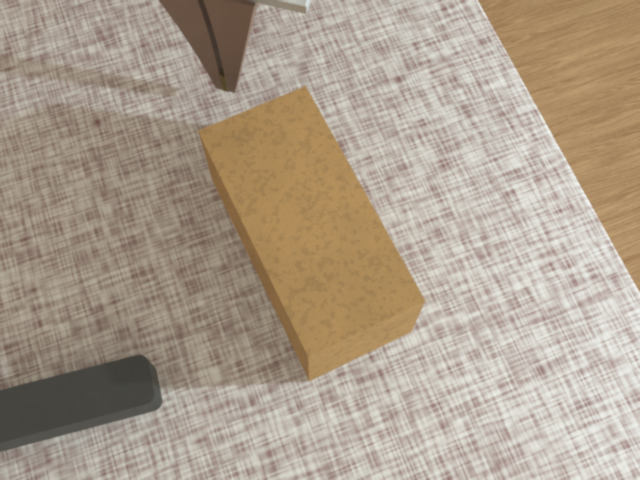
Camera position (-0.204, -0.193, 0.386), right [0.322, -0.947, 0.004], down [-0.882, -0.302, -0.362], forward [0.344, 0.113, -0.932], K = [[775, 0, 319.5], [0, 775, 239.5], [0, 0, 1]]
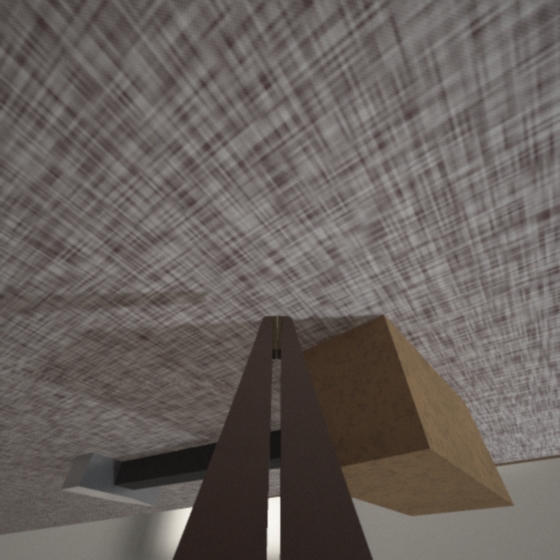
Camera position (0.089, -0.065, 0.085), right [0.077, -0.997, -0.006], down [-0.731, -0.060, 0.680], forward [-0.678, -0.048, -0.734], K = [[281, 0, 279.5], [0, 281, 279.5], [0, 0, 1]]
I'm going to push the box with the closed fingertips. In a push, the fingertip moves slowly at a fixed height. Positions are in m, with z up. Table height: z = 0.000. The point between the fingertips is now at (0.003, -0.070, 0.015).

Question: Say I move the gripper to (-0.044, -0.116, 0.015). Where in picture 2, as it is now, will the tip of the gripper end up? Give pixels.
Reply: (360, 382)

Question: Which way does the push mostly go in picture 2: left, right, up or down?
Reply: right

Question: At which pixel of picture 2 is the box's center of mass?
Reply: (399, 431)

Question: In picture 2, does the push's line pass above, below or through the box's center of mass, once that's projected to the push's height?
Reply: Through it

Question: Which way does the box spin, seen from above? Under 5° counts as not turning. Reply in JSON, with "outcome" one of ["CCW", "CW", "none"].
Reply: {"outcome": "none"}
